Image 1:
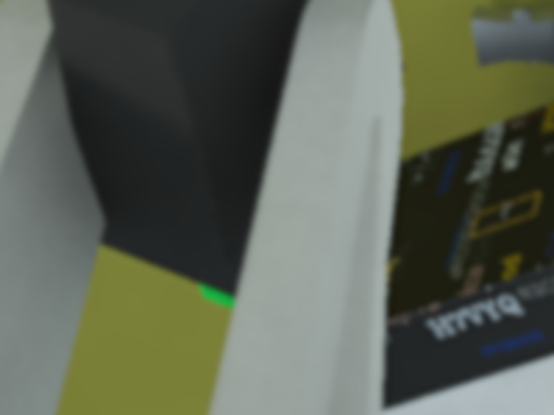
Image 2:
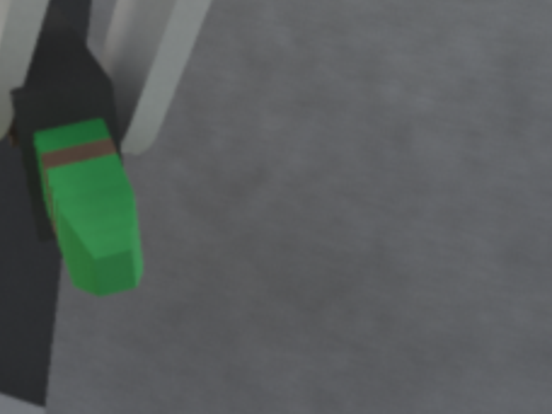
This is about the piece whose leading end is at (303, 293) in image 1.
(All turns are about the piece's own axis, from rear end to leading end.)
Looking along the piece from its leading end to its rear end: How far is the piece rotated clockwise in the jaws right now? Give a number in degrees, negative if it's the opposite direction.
-23

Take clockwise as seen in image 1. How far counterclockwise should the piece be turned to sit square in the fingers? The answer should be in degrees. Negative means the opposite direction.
23

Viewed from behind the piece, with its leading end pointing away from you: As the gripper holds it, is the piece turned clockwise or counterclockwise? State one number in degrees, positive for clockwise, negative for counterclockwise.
23
